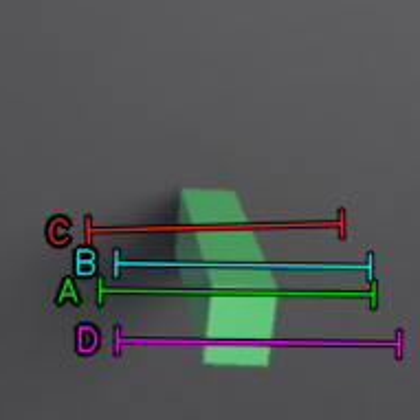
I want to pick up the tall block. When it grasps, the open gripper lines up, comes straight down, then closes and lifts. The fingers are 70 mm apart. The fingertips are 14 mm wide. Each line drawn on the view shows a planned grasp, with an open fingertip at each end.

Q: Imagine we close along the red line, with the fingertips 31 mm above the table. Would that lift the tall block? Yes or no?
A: Yes
